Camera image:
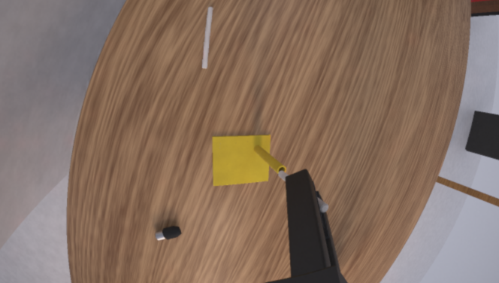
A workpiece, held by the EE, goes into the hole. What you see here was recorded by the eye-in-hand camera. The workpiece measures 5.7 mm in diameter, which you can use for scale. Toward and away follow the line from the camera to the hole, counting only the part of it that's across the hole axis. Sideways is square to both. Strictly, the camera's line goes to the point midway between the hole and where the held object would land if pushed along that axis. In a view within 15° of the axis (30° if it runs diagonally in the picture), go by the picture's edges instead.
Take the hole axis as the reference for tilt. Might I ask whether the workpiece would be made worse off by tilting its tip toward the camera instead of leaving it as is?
No
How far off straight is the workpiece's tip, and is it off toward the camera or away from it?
6°, away from the camera
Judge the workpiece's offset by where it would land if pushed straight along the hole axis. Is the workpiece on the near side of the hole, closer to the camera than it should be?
Yes
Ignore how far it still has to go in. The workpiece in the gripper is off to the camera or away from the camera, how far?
To the camera, 11.4 mm.
